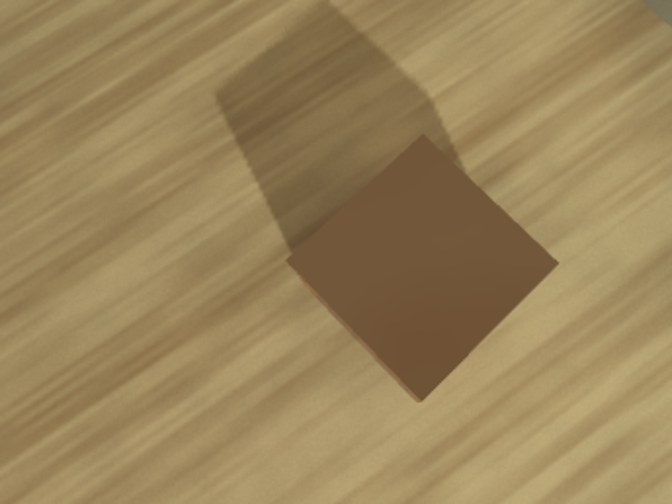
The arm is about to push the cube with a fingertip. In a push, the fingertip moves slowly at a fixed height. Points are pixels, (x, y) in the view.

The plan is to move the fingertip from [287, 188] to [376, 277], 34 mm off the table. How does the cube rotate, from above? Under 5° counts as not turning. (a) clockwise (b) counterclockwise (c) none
b
